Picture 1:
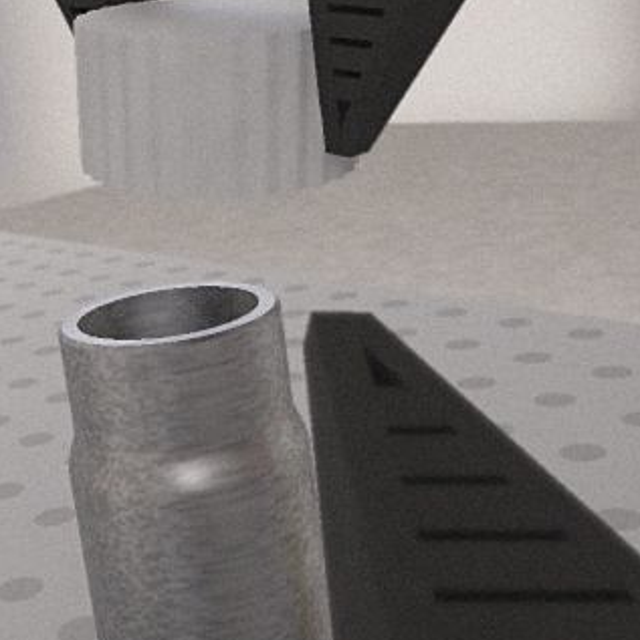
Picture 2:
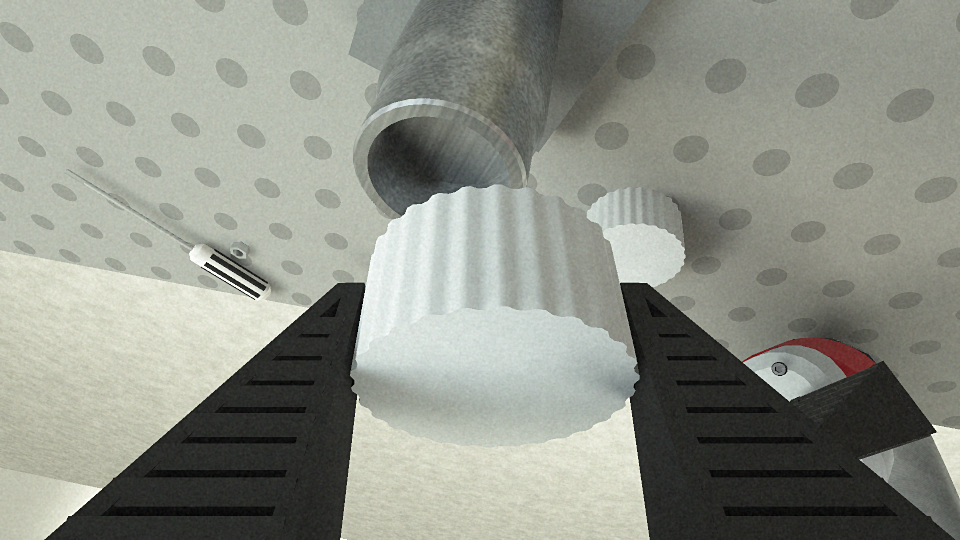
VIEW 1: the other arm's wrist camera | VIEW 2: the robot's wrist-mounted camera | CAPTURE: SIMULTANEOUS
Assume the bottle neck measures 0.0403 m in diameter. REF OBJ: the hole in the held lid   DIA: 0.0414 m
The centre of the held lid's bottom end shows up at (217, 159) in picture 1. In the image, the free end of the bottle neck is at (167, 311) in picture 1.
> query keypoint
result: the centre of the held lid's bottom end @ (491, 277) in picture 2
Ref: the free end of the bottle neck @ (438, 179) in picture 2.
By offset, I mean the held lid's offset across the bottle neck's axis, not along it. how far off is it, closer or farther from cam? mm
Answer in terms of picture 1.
closer, 11.4 mm

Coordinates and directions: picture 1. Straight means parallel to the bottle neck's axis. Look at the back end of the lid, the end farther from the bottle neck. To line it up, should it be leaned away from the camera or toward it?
Away

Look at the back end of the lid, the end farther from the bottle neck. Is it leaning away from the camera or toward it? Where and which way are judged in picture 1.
Toward it

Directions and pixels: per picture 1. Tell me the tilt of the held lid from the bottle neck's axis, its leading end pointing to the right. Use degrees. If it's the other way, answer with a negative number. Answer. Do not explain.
-7

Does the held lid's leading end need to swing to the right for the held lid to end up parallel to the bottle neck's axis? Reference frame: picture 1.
yes

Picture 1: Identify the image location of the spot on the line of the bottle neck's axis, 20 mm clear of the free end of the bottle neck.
(151, 202)

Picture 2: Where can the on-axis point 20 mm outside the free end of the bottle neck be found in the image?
(416, 243)

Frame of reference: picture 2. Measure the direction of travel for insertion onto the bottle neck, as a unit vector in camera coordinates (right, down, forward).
[0.17, -0.75, 0.64]

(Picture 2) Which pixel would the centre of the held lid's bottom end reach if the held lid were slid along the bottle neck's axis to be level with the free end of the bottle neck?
(510, 182)

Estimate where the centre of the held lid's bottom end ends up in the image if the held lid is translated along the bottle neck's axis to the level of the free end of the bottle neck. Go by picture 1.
(239, 319)

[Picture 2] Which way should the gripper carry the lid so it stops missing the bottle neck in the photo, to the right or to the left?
It should carry it to the left.
